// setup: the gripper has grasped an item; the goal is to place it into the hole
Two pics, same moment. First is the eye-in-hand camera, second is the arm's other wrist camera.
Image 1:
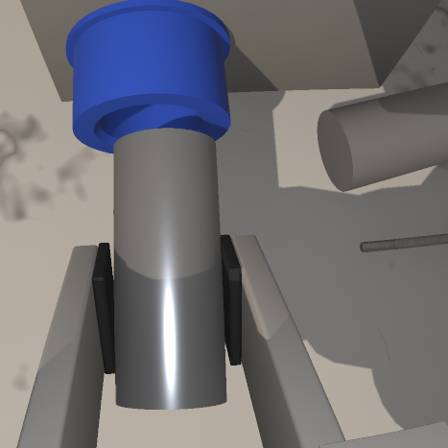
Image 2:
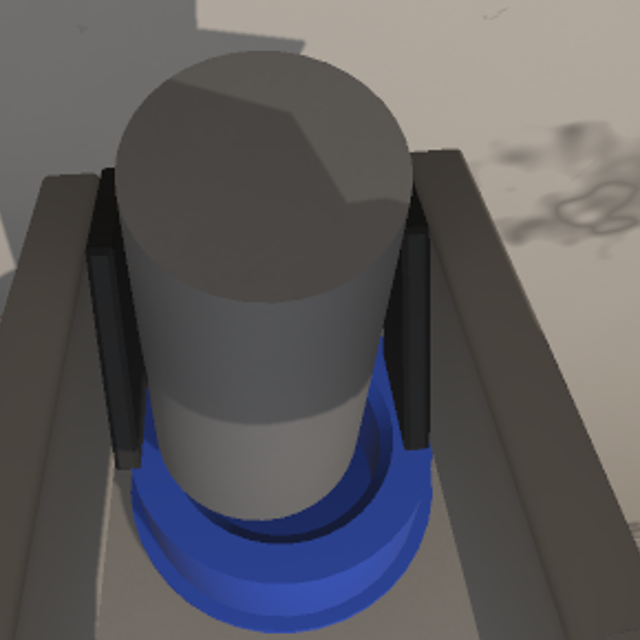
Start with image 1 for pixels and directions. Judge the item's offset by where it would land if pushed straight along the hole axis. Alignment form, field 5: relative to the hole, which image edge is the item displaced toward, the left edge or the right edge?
Right edge
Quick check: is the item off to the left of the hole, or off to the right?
It's off to the right.
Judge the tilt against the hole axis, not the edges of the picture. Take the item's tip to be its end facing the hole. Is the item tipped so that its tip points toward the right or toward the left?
Its tip points toward the right.
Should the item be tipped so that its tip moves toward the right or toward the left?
Its tip should move toward the left.
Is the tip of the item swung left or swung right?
It's swung right.
